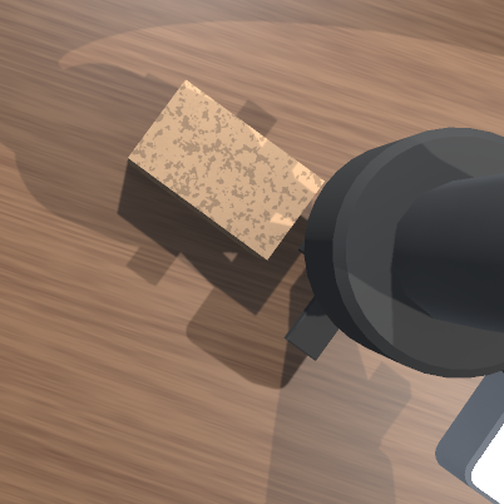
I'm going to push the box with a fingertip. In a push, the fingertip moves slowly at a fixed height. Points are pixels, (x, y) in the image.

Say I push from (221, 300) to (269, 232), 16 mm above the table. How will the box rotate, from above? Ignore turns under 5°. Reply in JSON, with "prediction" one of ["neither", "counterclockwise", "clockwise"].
{"prediction": "counterclockwise"}
